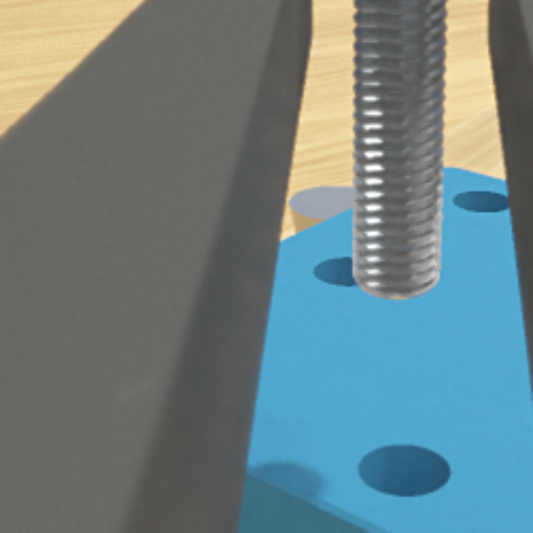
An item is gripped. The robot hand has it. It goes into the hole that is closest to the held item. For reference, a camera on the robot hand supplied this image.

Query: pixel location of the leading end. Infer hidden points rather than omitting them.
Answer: (396, 276)

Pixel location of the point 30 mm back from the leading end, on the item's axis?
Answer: (400, 29)

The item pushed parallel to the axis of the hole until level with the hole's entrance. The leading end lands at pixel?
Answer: (390, 472)

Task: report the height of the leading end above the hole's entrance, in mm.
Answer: 24.4 mm

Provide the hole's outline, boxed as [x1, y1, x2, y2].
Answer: [358, 444, 450, 496]

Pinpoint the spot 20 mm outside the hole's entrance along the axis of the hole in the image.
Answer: (409, 311)

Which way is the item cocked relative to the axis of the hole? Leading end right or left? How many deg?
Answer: right, 1°

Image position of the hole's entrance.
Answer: (404, 469)

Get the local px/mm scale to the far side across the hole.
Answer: 4.8

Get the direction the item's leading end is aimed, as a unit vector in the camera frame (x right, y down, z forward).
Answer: [-0.01, 0.92, 0.38]

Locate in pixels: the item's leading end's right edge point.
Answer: (439, 277)

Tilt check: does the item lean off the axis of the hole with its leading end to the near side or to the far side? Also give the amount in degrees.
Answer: far side, 9°

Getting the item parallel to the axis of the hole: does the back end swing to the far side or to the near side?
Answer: far side

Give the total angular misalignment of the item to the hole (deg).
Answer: 9°

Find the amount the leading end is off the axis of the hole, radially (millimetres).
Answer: 1.7 mm
